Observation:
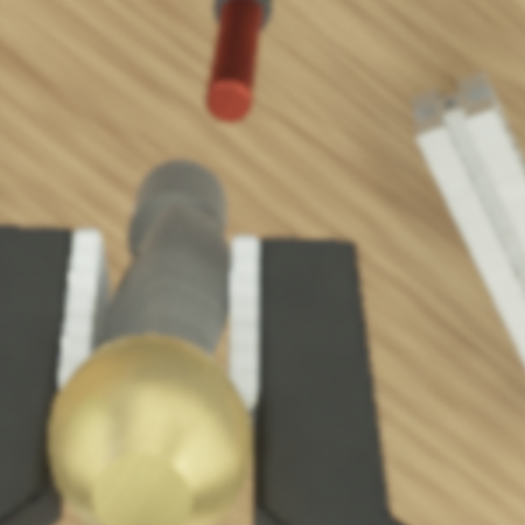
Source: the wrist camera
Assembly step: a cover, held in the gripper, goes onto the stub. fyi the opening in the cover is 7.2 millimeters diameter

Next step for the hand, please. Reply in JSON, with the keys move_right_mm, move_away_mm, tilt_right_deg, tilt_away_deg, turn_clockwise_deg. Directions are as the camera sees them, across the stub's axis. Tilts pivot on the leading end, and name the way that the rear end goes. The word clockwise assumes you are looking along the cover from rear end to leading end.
{"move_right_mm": 3.8, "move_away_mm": -0.2, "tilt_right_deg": -2, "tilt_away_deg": 14, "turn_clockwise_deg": 0}

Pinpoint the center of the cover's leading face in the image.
(181, 202)

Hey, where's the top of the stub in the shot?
(228, 104)

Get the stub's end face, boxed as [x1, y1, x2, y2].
[207, 86, 248, 122]

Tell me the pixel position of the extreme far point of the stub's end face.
(225, 121)

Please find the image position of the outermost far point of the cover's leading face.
(174, 244)

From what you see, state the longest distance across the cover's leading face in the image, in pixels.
91 px

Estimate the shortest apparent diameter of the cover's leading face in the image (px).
86 px

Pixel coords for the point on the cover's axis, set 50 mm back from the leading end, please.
(150, 436)

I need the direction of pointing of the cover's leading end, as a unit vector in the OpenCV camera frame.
[0.09, -0.20, 0.98]

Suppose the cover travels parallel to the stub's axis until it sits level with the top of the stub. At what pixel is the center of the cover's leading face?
(200, 100)
